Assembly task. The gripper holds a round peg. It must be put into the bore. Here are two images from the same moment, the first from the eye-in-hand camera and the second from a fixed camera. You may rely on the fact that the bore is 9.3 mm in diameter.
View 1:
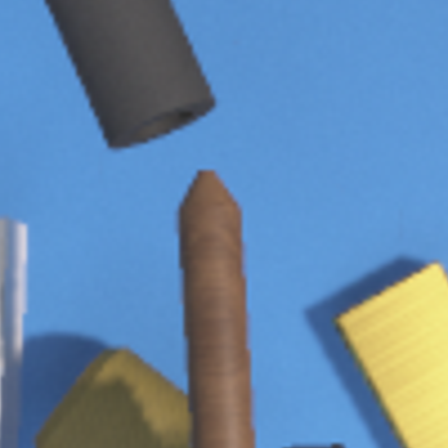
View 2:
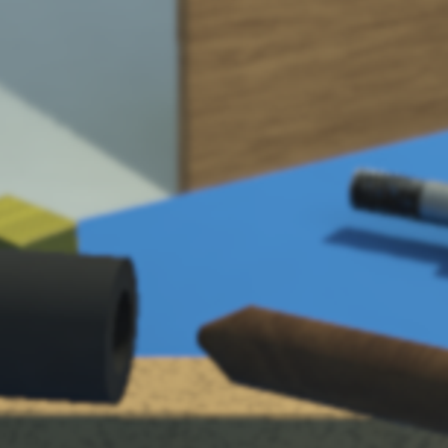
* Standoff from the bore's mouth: 8.2 mm
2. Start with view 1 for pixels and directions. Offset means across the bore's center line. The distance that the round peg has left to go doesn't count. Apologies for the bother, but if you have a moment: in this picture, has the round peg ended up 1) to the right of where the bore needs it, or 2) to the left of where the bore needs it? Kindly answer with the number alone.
1
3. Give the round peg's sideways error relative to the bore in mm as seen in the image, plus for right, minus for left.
+3.0 mm
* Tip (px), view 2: (201, 335)
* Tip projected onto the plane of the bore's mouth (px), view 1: (183, 119)
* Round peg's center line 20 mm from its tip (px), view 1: (215, 312)
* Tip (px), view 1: (205, 171)
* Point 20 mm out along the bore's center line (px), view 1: (217, 255)
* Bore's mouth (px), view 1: (162, 125)
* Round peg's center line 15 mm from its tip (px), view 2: (321, 362)
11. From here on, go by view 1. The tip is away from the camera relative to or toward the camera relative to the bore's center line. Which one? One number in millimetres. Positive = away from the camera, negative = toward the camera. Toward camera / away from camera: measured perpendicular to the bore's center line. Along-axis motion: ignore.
1.5
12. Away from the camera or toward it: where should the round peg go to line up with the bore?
Toward it
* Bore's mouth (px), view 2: (122, 331)
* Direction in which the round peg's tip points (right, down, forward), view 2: [-0.91, -0.16, 0.37]
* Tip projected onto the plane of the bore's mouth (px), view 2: (128, 330)
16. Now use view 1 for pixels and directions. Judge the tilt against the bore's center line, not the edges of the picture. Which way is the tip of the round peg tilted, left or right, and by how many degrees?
Right, 19 degrees
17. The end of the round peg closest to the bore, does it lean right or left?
It leans right.
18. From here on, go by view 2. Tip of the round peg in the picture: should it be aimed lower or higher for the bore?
lower
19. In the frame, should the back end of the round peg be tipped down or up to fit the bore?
up
